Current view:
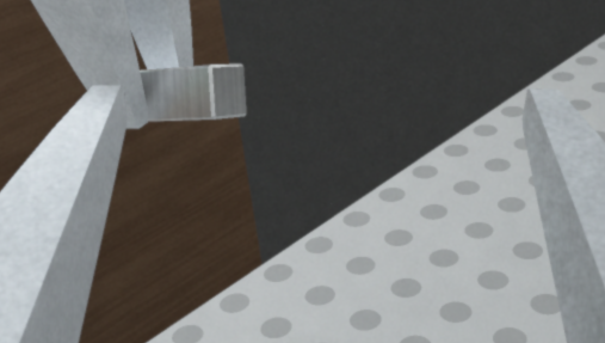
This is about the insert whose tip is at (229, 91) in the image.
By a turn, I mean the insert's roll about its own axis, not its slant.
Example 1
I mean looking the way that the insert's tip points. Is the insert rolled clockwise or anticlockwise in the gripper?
anticlockwise
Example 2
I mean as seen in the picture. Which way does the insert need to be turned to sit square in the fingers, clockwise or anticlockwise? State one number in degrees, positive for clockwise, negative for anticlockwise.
-21
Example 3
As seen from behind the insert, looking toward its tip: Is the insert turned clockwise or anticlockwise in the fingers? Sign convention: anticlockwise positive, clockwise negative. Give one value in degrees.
21
